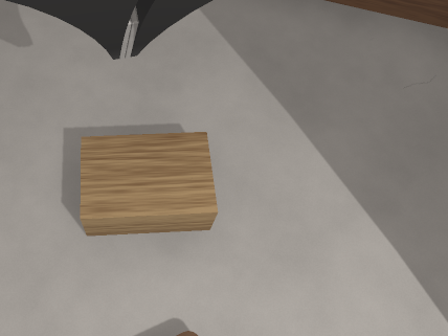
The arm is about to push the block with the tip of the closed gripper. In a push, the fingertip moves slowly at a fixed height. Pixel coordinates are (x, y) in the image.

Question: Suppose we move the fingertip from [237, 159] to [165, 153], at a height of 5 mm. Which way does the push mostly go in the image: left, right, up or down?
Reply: left

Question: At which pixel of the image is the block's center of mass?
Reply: [146, 184]

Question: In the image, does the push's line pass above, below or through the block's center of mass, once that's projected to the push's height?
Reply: Above it

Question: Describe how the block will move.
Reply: It slides, and turns counterclockwise by about 15° (seen from above).
